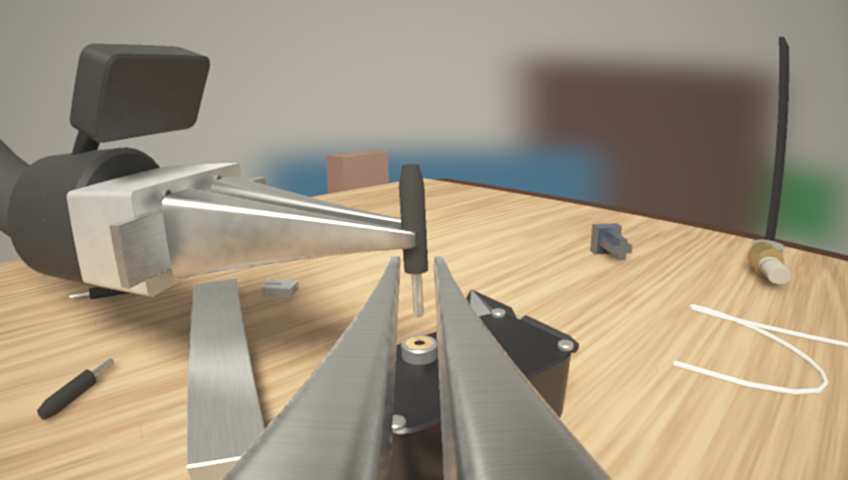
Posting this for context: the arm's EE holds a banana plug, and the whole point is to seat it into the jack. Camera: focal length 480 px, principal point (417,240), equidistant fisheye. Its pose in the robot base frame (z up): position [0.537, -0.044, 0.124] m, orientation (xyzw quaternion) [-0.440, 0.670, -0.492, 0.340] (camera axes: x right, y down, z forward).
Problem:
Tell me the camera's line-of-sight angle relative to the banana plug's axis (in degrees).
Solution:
65
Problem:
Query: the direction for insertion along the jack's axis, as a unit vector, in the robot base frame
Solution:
[0.00, 0.00, -1.00]
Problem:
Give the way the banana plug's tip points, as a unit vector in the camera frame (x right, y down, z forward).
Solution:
[0.05, 0.96, 0.28]
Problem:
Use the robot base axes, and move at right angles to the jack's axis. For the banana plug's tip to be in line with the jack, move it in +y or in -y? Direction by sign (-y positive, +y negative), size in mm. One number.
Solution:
-1.0
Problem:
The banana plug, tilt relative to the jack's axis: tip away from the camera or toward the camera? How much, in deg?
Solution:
0 deg
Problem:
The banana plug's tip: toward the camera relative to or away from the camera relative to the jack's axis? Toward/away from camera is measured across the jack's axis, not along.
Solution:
away
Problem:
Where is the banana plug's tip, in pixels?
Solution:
(418,315)
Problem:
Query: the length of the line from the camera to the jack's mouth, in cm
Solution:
18.2 cm
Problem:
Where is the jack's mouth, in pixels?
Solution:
(419,342)
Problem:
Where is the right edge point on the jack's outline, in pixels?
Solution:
(425,342)
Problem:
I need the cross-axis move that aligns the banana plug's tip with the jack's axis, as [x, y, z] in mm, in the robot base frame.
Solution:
[-2.5, 1.0, 0.0]
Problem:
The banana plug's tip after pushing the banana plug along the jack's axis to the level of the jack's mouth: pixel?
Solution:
(419,339)
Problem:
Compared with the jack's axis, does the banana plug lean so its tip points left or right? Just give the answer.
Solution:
right
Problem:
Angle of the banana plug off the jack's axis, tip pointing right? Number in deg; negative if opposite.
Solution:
2
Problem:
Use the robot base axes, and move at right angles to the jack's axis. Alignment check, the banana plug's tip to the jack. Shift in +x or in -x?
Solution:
-x
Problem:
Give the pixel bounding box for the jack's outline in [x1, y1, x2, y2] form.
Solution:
[413, 340, 425, 345]
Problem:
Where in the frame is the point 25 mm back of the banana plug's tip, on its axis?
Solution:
(415,251)
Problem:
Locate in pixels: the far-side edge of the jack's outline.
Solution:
(419,340)
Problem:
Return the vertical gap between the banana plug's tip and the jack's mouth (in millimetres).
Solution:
10.1
